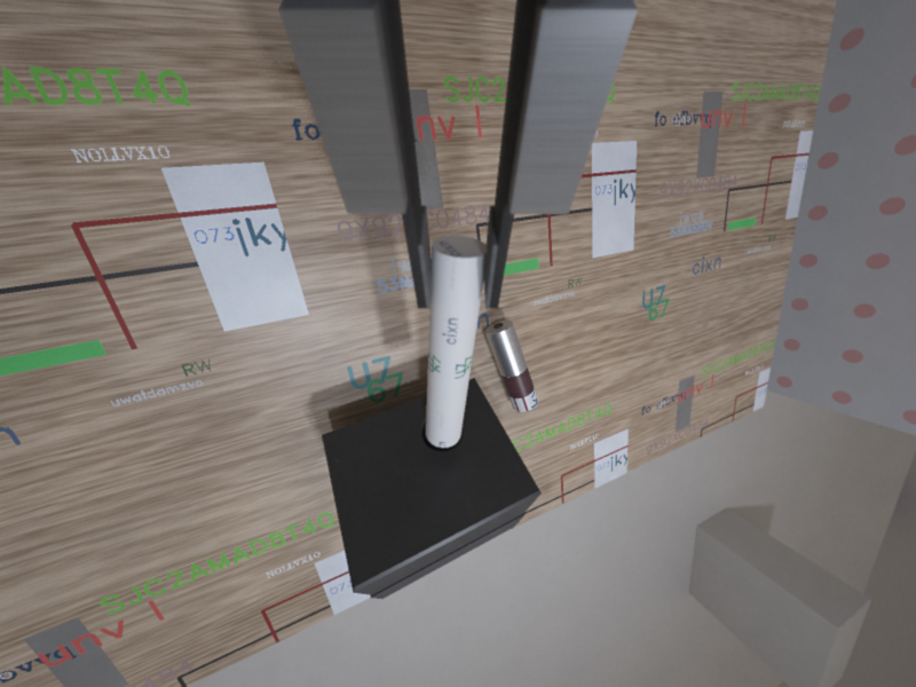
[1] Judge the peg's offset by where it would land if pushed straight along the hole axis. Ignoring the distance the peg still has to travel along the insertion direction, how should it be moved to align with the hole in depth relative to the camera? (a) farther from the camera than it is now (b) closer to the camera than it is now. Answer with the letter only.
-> a
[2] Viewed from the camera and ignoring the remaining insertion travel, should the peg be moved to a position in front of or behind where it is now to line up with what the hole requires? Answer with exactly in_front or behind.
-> behind
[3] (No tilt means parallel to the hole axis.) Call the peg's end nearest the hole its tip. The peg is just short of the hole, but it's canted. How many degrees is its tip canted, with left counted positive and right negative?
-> +3°
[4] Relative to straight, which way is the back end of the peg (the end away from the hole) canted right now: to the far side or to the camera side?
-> Far side
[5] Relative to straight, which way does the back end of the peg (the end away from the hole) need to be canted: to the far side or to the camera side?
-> Camera side
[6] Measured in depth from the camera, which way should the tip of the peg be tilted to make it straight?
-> Away from the camera
